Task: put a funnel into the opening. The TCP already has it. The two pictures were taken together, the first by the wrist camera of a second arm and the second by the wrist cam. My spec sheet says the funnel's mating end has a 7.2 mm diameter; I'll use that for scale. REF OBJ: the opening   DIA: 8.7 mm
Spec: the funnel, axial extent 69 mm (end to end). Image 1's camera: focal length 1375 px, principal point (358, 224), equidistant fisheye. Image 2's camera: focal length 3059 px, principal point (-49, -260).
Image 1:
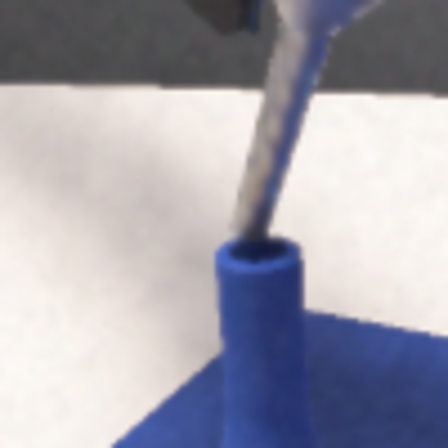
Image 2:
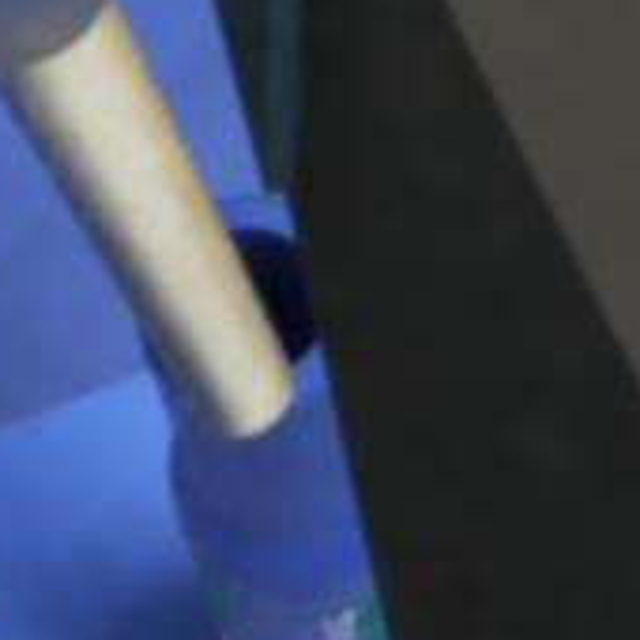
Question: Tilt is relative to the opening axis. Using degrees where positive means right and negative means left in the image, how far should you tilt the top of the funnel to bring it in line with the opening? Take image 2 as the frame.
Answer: 8°

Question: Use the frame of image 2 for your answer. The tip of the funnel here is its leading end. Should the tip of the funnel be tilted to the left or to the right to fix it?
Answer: The tip should be tilted to the left.

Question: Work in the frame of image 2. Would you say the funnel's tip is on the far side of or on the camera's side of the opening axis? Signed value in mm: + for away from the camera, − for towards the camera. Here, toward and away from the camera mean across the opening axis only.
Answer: -4.9

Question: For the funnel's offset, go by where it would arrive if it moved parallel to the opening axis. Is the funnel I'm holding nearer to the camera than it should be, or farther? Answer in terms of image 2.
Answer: It's nearer than it should be.

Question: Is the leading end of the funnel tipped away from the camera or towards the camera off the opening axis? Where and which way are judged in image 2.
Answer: Towards

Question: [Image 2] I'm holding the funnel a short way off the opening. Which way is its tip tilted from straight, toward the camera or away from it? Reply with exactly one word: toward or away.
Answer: toward

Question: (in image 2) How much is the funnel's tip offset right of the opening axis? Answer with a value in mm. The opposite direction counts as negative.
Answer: -1.5

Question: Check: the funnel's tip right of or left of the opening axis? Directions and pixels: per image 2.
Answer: Left
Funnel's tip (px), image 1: (248, 230)
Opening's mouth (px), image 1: (258, 250)
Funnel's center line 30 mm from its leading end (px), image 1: (301, 49)
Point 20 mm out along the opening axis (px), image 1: (250, 115)
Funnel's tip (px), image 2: (241, 389)
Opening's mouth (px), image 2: (247, 302)
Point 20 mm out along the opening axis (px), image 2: (216, 179)
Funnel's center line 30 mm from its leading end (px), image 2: (60, 53)
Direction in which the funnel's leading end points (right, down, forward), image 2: [0.35, 0.67, 0.66]
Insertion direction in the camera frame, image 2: [0.16, 0.46, 0.87]
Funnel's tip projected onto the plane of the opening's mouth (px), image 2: (243, 395)
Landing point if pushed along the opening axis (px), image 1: (249, 237)

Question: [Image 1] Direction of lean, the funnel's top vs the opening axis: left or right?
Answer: Right
